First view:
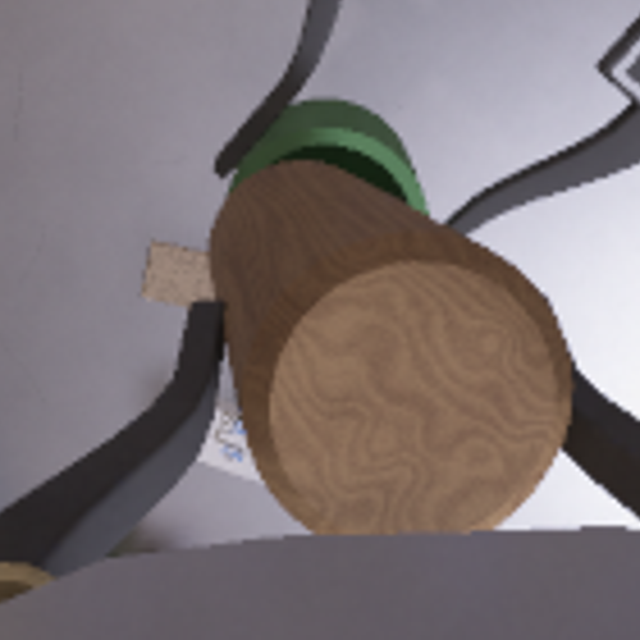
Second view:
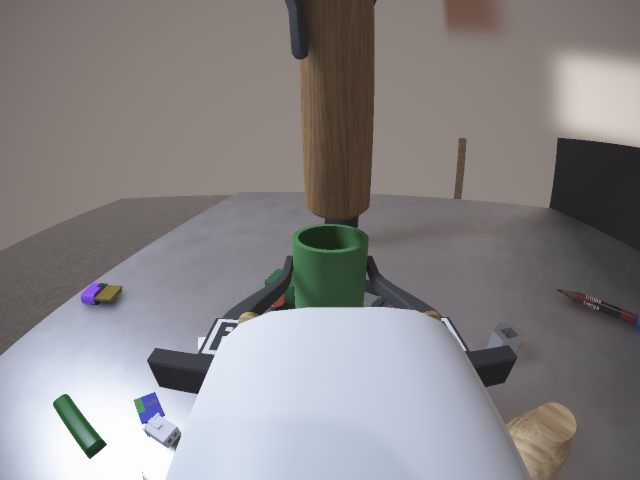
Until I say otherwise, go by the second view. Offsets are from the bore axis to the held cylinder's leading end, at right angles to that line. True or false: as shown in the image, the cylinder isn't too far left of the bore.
True
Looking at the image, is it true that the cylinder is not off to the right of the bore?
No
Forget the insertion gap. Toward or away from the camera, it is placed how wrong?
Too far away from the camera
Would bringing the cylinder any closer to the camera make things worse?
No
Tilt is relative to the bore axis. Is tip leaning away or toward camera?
away
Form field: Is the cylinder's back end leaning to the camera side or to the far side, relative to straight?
The back end leans 9° to the camera side.
